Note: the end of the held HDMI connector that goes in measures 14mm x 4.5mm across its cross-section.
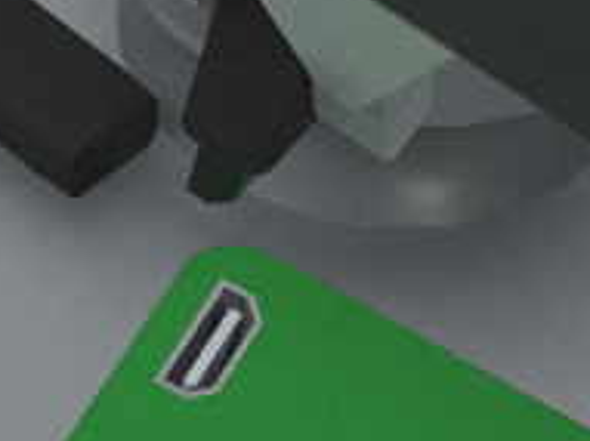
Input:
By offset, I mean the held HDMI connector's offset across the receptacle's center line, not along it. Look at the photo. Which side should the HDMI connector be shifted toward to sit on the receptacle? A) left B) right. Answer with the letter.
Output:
B
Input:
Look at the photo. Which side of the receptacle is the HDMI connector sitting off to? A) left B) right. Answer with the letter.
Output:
A
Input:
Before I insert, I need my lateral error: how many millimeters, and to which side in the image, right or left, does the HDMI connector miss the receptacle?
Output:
4 mm, left
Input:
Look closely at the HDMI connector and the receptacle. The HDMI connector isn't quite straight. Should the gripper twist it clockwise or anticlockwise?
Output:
anticlockwise
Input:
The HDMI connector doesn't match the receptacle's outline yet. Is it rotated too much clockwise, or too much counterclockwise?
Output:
It's rotated too much clockwise.
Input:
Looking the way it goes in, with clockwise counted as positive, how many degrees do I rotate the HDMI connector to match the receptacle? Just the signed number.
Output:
-7
